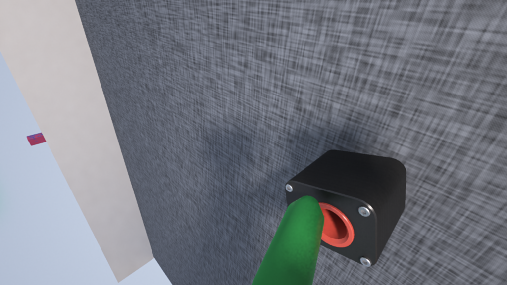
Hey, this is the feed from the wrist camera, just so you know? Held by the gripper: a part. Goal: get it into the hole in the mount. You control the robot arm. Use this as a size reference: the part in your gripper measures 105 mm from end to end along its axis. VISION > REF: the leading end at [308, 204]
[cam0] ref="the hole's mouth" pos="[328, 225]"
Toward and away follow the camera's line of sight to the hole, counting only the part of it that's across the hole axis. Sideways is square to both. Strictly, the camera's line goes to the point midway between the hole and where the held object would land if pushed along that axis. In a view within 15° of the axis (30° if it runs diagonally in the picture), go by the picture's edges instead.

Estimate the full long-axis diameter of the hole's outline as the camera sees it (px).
38 px
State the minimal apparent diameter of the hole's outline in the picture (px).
23 px
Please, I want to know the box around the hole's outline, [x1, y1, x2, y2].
[312, 210, 345, 241]
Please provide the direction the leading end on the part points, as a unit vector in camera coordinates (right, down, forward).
[0.39, -0.30, 0.87]
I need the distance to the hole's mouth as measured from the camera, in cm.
15.1 cm
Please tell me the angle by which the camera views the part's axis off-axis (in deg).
34°
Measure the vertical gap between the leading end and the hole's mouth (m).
0.0060 m
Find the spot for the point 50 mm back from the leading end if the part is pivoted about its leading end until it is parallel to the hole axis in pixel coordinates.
[247, 263]
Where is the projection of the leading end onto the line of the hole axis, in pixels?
[323, 231]
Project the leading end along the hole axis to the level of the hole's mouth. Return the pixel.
[314, 199]
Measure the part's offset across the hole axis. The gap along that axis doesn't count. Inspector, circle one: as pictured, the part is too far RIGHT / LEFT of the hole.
Left
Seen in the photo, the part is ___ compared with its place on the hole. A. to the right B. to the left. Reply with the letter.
B
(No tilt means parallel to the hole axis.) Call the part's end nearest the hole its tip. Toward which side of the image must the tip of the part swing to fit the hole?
Right
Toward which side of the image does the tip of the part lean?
Left
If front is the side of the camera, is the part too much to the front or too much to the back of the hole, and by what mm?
Too much to the front, 8.4 mm.
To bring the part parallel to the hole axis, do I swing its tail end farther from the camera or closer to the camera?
farther
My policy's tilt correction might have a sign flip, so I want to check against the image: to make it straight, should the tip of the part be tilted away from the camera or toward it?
The tip should be tilted toward the camera.
